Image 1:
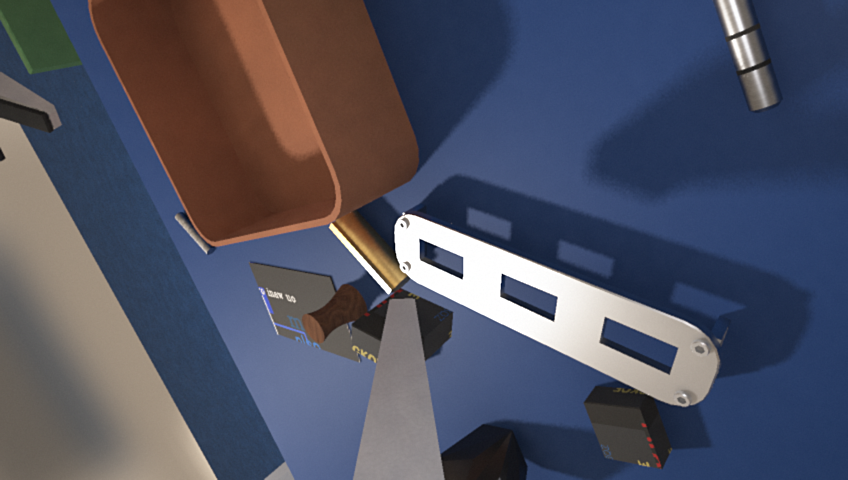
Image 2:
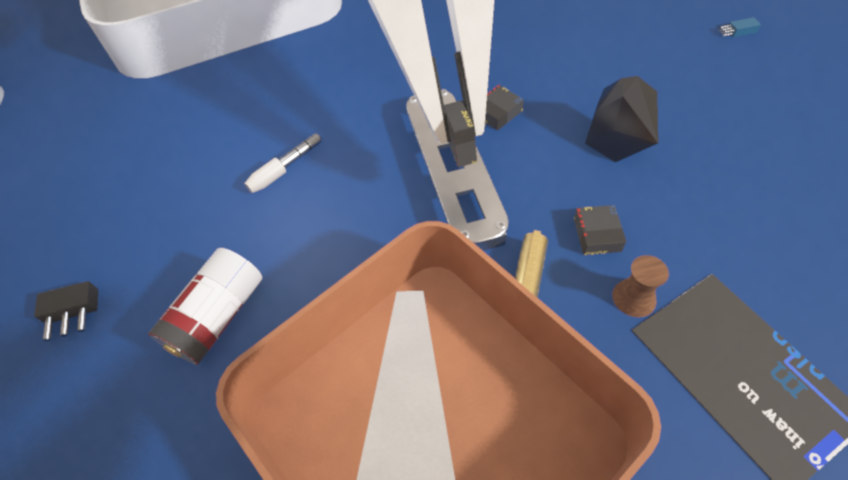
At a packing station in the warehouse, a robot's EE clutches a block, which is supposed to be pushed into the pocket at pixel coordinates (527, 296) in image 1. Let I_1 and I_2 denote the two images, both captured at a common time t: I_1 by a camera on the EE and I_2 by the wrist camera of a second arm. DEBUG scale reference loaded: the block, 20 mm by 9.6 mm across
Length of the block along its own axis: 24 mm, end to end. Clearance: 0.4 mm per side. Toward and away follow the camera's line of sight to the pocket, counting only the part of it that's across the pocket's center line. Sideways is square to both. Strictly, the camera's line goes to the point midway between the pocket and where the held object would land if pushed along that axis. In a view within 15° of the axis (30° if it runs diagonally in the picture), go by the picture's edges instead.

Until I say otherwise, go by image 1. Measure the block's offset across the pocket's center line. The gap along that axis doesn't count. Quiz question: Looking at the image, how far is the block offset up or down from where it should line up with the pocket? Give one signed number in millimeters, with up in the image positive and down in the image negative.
+17.4 mm
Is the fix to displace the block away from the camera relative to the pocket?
No
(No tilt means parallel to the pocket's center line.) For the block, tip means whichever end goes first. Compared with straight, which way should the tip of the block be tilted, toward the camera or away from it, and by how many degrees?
Toward the camera, 6°
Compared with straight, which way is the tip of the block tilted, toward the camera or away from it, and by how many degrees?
Away from the camera, 6°
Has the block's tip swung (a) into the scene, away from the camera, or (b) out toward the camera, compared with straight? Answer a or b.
a
